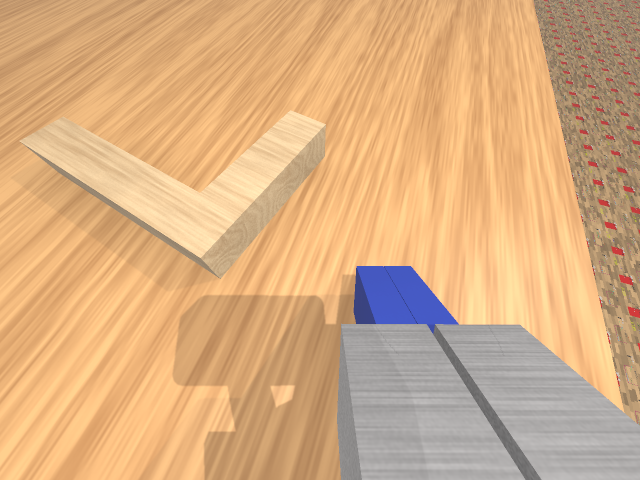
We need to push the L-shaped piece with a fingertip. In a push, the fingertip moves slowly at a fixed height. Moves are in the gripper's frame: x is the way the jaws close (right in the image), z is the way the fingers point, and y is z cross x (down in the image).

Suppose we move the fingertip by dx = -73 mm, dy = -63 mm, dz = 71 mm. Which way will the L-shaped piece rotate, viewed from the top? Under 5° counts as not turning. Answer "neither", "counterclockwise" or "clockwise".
counterclockwise

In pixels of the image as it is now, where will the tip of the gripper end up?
(251, 147)
